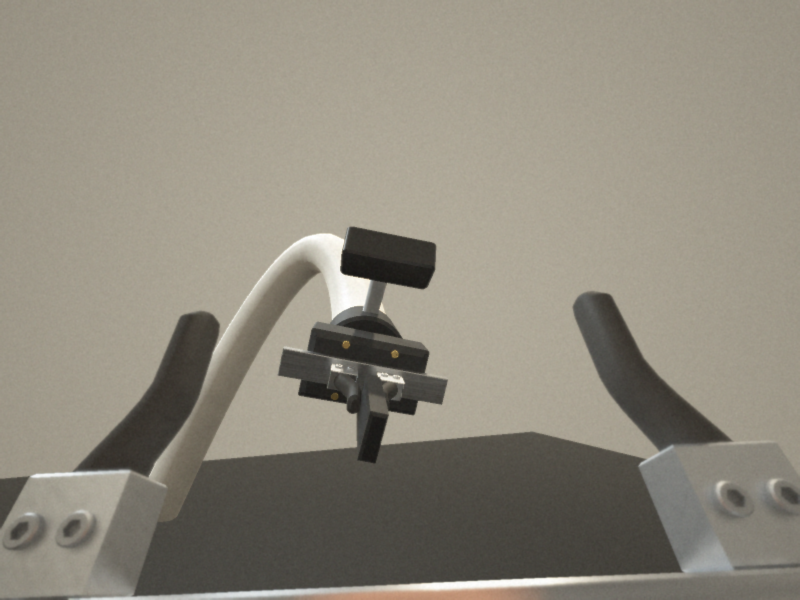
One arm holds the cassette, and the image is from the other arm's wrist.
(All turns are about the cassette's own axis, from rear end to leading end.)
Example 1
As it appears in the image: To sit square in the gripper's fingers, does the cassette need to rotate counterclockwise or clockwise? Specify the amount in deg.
Counterclockwise, 2 degrees

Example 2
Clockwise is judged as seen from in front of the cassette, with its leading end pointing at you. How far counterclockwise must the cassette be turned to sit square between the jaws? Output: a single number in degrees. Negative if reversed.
2

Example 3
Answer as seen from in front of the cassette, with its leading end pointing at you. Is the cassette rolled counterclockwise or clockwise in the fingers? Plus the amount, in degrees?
Clockwise, 2 degrees
